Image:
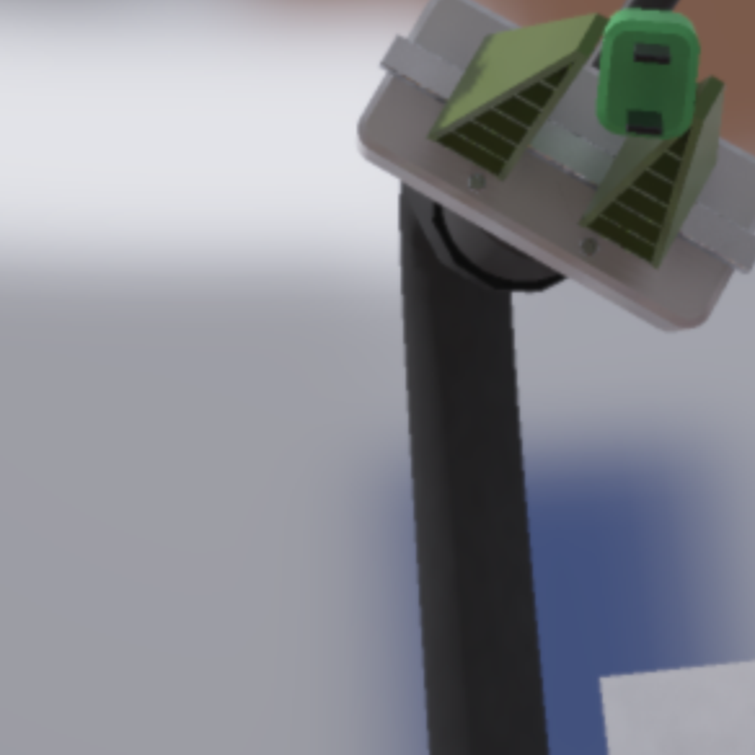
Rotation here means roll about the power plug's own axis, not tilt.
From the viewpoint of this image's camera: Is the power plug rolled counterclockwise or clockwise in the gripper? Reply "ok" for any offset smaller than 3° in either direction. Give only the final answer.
Counterclockwise
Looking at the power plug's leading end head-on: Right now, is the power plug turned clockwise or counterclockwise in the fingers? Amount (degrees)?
25° counterclockwise
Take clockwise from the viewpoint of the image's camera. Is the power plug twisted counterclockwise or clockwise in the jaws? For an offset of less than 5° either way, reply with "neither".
Counterclockwise
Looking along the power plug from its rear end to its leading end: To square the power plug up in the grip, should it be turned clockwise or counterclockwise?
Counterclockwise
